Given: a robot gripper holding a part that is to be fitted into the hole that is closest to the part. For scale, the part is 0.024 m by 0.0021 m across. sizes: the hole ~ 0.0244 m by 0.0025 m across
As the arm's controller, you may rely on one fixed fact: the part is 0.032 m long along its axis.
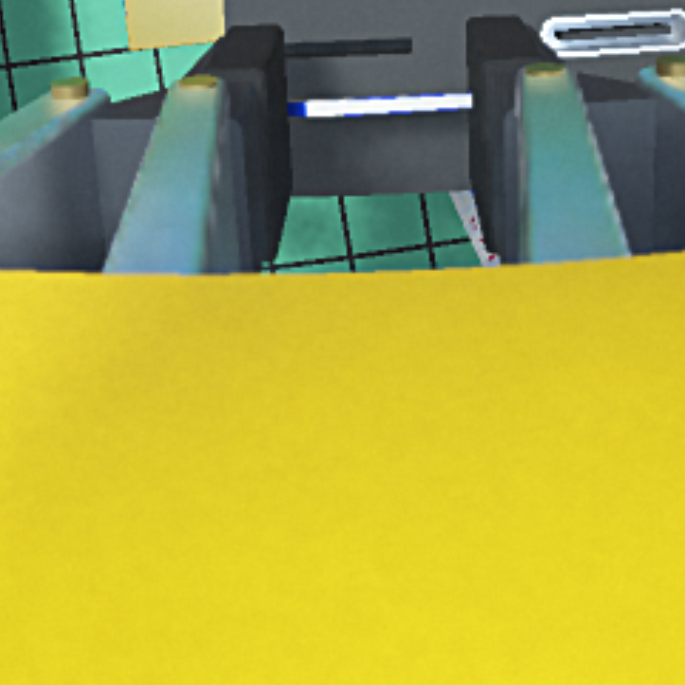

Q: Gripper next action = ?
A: Swing the part's back end 16 deg left and 7 deg down in the image, pivoting on its leading end. Shift the part 8.9 mm up in the image. Then push it straight in.

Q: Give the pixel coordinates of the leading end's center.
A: [340, 105]

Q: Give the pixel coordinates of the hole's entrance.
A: [339, 49]

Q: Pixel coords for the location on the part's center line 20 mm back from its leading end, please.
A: [369, 105]

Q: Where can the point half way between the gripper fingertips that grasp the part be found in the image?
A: [377, 106]

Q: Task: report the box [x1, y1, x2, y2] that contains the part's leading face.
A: [267, 95, 410, 114]

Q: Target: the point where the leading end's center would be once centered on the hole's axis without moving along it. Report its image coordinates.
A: [337, 51]

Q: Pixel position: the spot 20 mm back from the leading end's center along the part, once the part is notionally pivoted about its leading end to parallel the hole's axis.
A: [331, 121]

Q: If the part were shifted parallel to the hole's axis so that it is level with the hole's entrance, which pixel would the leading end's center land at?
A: [342, 101]
